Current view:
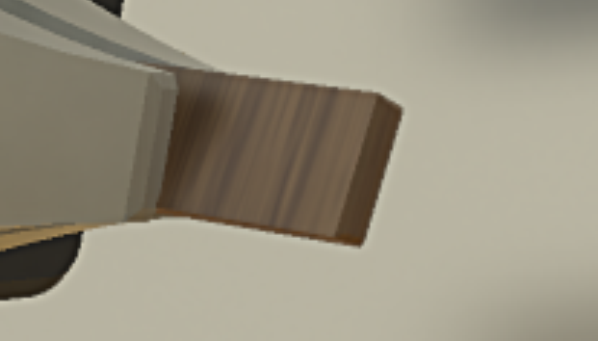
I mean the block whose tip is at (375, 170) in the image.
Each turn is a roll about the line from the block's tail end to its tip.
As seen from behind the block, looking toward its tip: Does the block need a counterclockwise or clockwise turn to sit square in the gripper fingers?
Clockwise
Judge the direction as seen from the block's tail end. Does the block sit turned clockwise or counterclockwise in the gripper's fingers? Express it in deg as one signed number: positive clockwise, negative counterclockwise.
-14.7
